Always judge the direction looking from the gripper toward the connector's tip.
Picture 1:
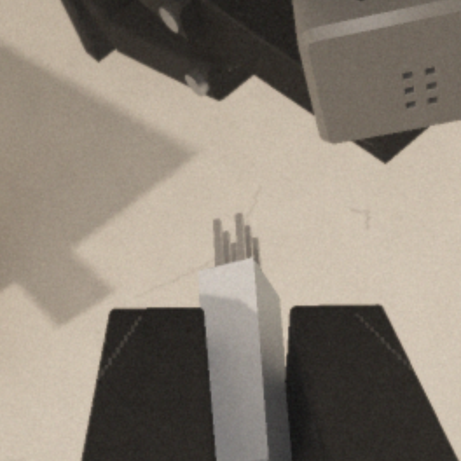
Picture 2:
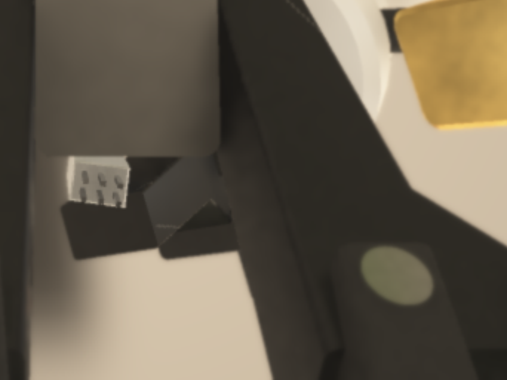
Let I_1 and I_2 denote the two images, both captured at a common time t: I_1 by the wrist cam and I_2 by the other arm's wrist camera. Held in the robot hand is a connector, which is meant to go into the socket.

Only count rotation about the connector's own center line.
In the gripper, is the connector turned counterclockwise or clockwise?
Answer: Counterclockwise
